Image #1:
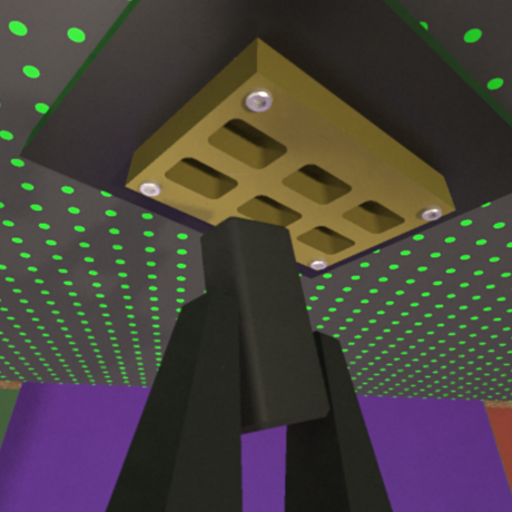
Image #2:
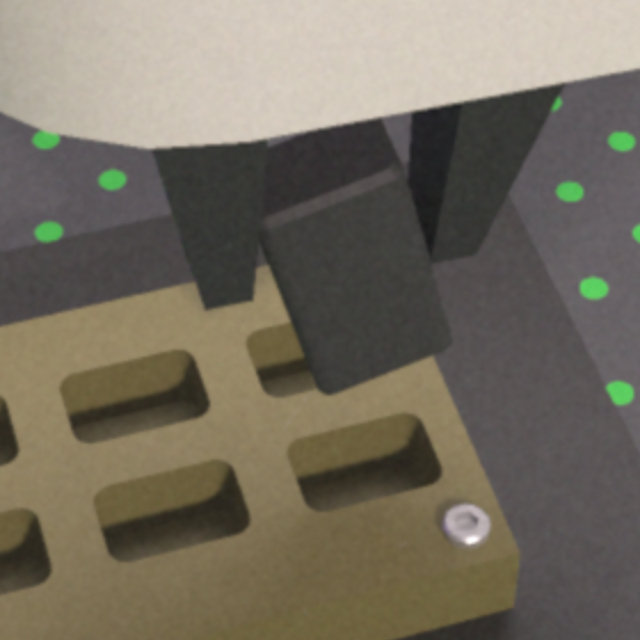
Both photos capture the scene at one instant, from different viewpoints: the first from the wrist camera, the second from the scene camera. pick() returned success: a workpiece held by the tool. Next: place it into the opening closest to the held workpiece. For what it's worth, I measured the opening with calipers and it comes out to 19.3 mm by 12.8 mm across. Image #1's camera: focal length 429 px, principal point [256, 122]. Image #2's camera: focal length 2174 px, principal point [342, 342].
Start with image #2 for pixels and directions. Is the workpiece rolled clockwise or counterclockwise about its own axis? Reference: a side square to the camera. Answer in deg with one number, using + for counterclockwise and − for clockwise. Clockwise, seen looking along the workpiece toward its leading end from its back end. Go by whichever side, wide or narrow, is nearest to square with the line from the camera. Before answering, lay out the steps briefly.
Across its leading end, its midline runs from [316, 366] to [435, 319]
Square to the camera, that would run from [315, 363] to [437, 321]
So it's rolled about 3° counterclockwise
So: 3

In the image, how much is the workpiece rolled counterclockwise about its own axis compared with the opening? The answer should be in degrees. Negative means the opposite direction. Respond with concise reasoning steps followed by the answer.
Across its leading end, its midline runs from [316, 366] to [435, 319]
Matched to the opening, that would run from [316, 366] to [435, 319]
So it's rolled about 0°
So: 0

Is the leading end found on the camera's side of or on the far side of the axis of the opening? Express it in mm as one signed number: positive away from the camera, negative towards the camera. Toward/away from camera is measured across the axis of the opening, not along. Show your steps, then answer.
Image #2: leading end at [376, 342], opening at [364, 461]
Image #1: leading end at [245, 230], opening at [248, 145]
Let g be the gap along the axis, d the offset away from image #2's camera, and s the offset to the right in image #2
s ≈ 1.2 mm
In image #2 it looks 14.9 mm out along the axis: 0.6 g + 0.8 d = 14.9
In image #1 it looks -0.2 mm across the axis (right is positive): -0.86 d - 0.52 s = -0.2
Solving: g = 25.5 mm, d = -0.5 mm
So: -0.5

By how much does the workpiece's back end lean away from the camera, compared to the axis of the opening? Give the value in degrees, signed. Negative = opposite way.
-5

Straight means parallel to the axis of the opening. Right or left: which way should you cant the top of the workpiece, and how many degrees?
Right, 12 degrees
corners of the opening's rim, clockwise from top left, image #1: [203, 141], [235, 115], [291, 149], [259, 171]
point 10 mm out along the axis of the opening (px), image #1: [247, 176]
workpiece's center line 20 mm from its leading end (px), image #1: [261, 329]
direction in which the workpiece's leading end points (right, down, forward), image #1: [-0.17, -0.80, 0.57]
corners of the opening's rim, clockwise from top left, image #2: [282, 442], [417, 408], [448, 481], [309, 516]
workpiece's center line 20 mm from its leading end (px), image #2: [343, 246]
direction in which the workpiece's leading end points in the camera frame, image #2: [0.21, 0.57, 0.80]
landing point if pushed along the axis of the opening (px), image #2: [373, 465]
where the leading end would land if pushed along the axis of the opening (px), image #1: [247, 142]
